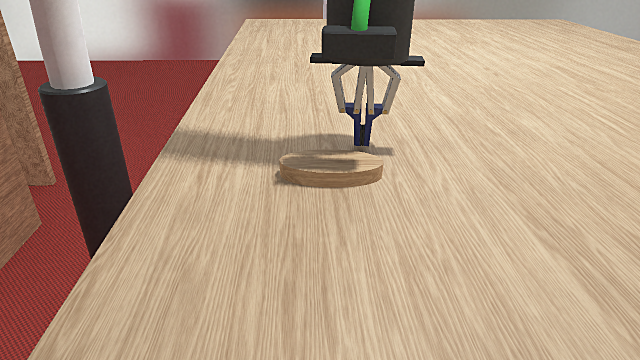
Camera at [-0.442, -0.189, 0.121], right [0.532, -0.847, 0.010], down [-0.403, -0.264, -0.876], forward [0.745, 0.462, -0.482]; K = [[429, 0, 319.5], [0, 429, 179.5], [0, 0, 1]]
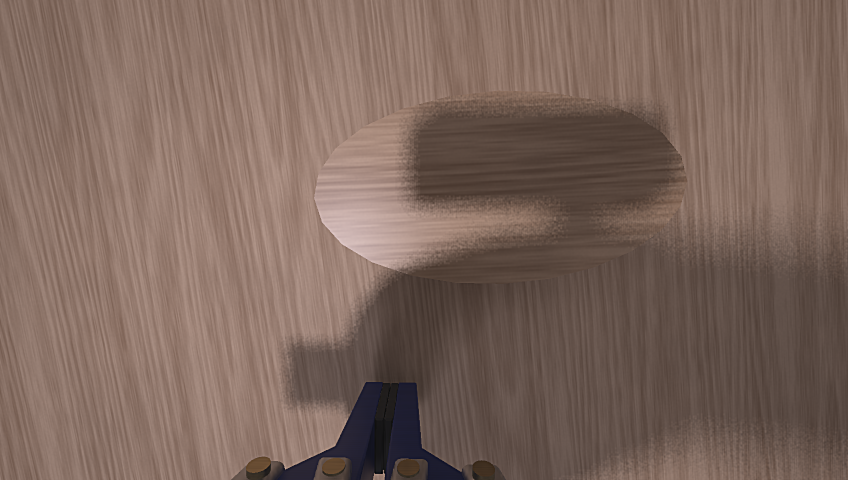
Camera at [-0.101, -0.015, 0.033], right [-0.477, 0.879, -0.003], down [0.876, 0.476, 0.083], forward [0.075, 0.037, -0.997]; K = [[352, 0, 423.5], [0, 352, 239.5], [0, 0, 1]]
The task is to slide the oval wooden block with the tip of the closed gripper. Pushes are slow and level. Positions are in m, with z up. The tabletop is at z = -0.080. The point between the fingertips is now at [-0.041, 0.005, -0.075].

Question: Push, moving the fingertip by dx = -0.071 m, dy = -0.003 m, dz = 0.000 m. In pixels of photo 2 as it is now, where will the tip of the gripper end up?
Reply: [491, 204]

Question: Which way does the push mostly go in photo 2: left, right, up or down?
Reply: up

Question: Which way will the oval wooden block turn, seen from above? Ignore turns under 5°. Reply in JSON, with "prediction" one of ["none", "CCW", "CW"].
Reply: {"prediction": "none"}

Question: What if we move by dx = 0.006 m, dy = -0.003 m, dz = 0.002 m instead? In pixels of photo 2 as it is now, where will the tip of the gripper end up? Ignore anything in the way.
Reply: [373, 422]

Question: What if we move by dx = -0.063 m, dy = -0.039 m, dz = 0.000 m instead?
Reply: [375, 169]
